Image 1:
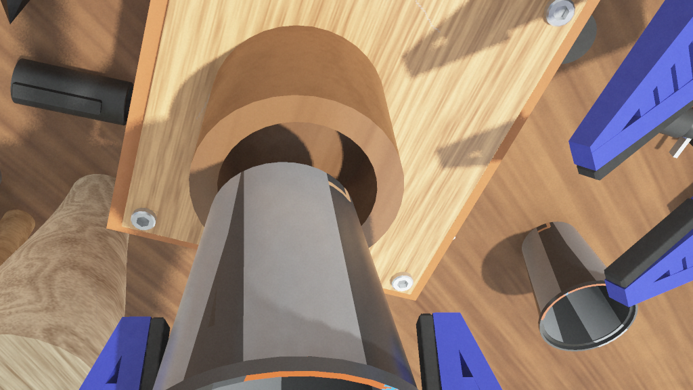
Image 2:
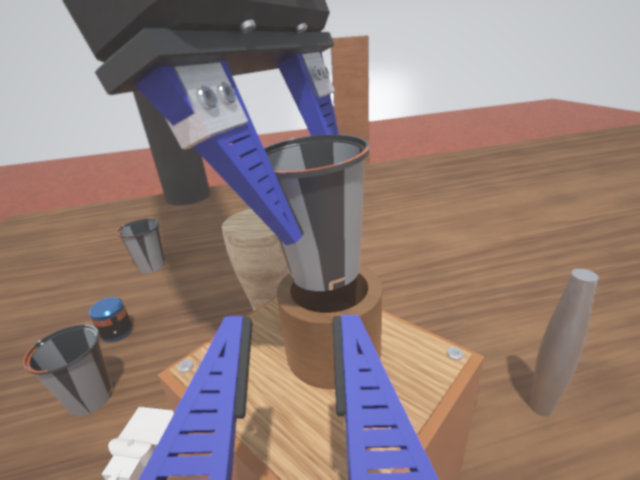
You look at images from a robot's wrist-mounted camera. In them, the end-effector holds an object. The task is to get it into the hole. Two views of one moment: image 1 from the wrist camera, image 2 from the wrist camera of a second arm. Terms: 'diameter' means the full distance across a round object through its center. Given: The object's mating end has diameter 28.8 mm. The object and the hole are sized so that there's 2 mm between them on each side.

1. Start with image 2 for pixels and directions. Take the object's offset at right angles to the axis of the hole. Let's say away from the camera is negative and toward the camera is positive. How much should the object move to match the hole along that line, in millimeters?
+3.6 mm
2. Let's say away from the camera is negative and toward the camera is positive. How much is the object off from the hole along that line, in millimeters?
-3.6 mm
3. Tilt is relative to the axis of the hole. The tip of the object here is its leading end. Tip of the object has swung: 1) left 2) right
2
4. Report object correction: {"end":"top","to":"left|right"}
{"end":"top","to":"right"}
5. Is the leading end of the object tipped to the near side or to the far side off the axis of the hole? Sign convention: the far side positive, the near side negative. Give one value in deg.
1
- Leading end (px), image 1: (283, 221)
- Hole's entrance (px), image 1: (298, 191)
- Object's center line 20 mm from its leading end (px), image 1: (284, 296)
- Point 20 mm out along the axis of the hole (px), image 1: (297, 257)
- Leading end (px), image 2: (325, 269)
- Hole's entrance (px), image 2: (329, 287)
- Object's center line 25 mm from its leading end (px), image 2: (317, 215)
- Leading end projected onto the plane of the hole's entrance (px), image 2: (326, 282)
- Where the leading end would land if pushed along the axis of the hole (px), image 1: (284, 201)
